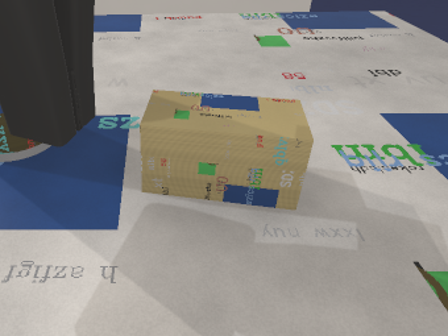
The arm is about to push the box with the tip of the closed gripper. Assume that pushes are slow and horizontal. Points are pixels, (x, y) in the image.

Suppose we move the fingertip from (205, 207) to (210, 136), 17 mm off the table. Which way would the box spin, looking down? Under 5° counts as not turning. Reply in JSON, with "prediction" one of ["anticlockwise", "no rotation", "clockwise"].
{"prediction": "clockwise"}
